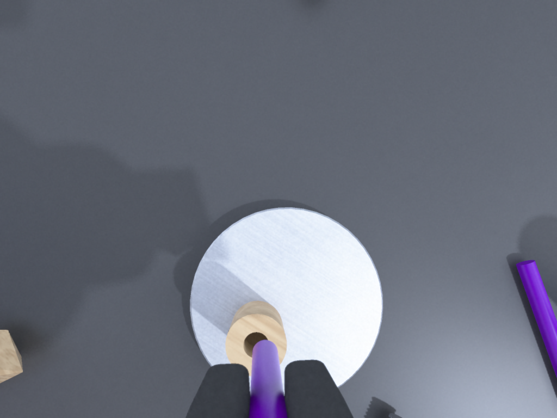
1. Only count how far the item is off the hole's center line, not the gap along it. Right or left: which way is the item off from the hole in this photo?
It's off to the right.
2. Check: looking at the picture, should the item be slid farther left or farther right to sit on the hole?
Farther left
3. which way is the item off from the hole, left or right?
right
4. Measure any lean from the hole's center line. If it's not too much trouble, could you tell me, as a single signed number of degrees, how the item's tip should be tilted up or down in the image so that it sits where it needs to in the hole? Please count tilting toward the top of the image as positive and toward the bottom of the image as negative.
-2°
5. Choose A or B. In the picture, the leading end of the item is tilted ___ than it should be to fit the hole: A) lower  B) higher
B
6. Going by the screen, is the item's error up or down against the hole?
The error is up on the screen.
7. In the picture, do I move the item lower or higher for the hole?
Move it lower in the picture.
